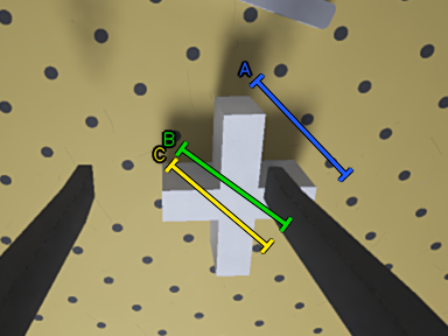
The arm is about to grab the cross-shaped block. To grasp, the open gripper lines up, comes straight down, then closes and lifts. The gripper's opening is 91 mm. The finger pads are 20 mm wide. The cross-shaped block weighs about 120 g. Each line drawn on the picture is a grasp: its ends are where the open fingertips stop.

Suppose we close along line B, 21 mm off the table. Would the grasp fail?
No
